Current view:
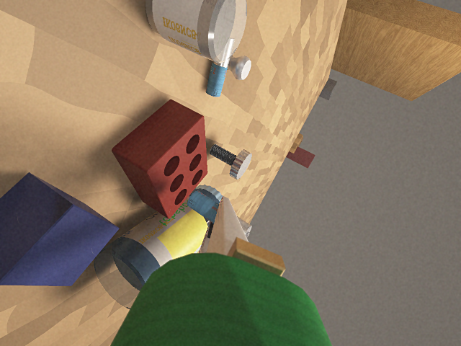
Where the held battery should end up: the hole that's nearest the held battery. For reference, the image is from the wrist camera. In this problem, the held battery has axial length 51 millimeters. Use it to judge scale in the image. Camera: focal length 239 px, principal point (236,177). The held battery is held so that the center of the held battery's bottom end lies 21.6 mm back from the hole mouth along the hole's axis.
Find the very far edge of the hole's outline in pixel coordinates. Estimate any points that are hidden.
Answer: (180,185)
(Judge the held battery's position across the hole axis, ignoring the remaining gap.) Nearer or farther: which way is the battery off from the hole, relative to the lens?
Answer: Nearer
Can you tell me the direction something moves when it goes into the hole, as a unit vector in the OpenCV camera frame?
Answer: [-0.85, -0.48, 0.22]
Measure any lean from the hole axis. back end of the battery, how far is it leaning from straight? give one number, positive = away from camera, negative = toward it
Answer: -4°
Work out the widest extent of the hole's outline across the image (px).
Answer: 21 px
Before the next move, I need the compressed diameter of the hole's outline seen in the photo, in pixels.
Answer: 9 px
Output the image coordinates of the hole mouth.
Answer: (176,183)
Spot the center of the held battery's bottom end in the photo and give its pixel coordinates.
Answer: (193,198)
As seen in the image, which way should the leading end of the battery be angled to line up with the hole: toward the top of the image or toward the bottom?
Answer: bottom
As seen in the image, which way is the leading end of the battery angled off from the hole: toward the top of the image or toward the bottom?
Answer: top
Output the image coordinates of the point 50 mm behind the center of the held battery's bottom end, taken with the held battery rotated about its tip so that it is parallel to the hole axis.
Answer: (248,232)
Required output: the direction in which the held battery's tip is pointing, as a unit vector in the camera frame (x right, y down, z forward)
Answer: [-0.82, -0.49, 0.30]
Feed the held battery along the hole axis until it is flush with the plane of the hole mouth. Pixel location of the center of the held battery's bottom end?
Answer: (171,184)
